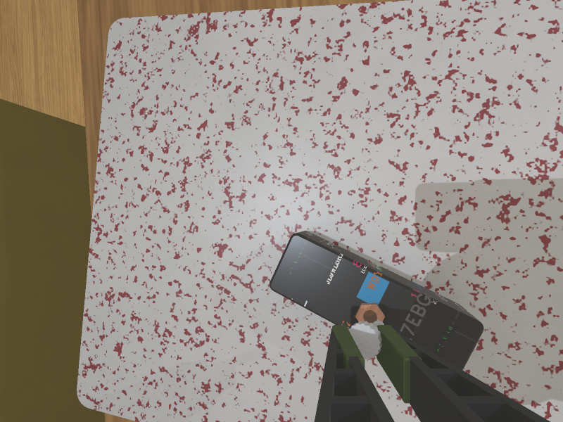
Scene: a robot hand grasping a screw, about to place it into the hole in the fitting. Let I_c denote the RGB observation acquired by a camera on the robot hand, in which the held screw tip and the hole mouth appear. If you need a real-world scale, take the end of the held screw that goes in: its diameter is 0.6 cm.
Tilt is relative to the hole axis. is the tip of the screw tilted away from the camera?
yes
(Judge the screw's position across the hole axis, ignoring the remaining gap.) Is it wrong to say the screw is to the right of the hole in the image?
No
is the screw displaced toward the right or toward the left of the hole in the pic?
toward the right
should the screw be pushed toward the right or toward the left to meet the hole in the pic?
toward the left
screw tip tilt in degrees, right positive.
19.3
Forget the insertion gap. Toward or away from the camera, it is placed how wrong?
Too far away from the camera
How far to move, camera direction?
1 mm toward the camera.
